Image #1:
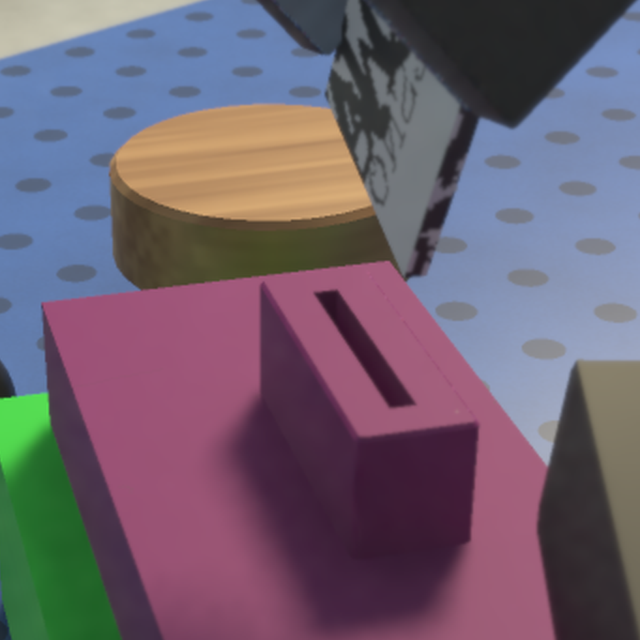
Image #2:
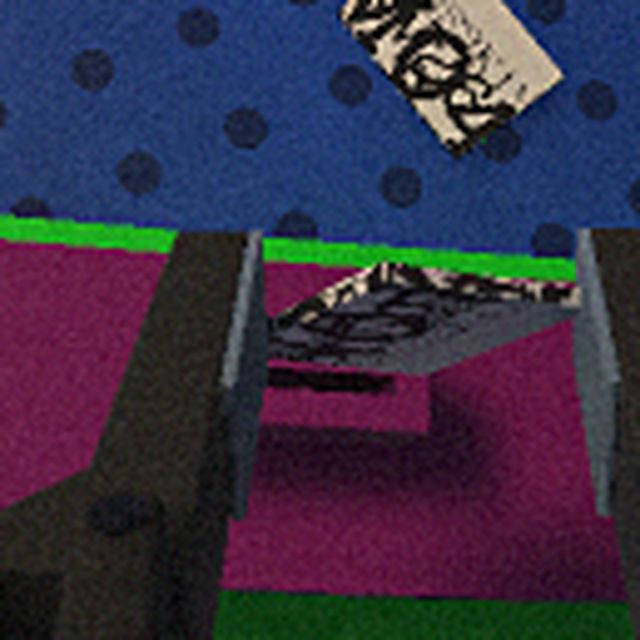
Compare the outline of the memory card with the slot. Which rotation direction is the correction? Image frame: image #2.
Clockwise

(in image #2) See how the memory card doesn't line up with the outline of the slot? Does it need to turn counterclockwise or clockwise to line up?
clockwise

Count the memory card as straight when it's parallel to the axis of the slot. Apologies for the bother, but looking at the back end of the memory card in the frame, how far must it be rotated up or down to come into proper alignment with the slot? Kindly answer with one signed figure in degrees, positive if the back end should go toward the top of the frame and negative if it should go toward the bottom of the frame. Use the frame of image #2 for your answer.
-4°

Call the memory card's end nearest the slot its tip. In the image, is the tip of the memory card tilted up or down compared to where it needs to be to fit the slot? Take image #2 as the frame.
down

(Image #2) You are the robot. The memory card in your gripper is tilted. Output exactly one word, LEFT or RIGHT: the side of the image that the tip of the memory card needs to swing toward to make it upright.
RIGHT

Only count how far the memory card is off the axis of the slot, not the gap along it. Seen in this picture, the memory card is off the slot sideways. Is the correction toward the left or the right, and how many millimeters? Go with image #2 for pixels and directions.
Toward the left, 1.8 mm
